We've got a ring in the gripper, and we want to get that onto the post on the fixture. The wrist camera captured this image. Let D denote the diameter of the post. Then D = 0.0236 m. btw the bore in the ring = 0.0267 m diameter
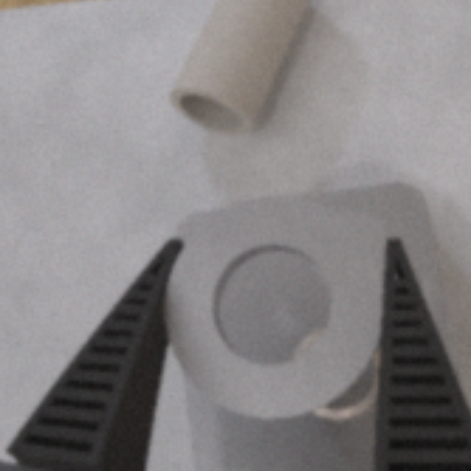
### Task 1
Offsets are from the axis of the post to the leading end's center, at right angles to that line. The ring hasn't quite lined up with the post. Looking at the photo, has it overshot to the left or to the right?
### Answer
It has overshot to the left.

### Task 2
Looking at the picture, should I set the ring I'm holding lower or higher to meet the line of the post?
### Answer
lower

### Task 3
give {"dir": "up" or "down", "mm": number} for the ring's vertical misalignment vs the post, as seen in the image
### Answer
{"dir": "up", "mm": 11.6}
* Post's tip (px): (336, 370)
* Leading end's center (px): (276, 308)
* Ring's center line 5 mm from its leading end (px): (271, 304)
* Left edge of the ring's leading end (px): (174, 305)
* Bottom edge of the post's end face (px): (335, 409)
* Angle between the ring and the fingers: 63.2°

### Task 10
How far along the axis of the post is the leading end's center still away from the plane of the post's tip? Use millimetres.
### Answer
Can't tell exactly from nearly end-on: probably 4 to 21 mm. A look from the side would settle it.
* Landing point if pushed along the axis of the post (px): (288, 323)
